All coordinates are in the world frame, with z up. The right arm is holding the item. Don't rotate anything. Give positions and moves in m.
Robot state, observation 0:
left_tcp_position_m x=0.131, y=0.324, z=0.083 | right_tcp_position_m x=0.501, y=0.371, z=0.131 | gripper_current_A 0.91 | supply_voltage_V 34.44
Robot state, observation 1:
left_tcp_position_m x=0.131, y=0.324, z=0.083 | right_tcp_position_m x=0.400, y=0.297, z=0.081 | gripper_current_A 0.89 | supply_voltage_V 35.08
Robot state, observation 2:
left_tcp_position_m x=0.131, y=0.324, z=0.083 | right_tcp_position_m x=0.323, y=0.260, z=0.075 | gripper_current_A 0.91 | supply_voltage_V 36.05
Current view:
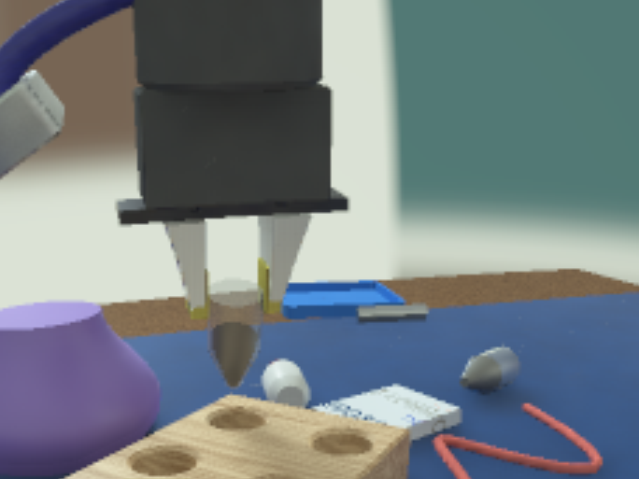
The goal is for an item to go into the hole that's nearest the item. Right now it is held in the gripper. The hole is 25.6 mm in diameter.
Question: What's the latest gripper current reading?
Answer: 0.91 A

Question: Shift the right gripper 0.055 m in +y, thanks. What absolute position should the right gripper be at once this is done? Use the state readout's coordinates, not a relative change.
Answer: x=0.323, y=0.315, z=0.075
